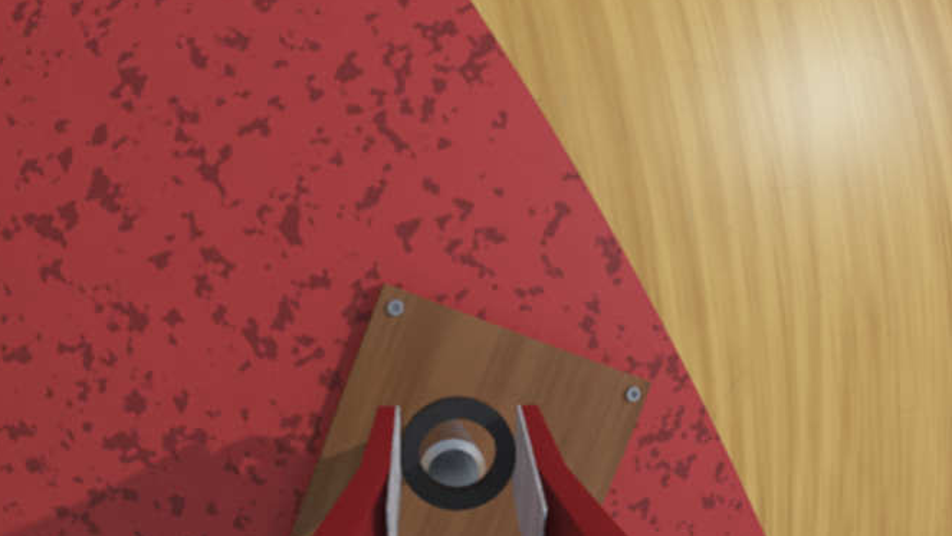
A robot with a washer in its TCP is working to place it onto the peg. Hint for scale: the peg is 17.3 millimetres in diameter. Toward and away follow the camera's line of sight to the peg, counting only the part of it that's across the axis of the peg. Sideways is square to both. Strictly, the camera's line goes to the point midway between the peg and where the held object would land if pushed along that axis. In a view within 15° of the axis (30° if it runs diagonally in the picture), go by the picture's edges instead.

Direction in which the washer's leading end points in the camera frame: [0.00, -0.01, 1.00]
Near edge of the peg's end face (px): [442, 451]

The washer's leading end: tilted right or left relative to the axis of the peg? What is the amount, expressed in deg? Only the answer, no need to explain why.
Right, 6°

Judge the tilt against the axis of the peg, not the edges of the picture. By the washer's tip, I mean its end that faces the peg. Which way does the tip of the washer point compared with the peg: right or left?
Right
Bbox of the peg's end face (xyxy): [427, 449, 479, 497]
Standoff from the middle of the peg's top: 10.0 mm

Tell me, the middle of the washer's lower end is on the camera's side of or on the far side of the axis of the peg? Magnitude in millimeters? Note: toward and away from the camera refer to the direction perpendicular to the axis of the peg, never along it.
Camera's side, 8.5 mm

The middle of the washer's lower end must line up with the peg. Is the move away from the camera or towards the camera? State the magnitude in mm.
Away, 8.5 mm
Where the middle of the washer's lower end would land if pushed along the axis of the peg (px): [451, 439]
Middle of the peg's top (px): [453, 473]
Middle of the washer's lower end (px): [457, 450]
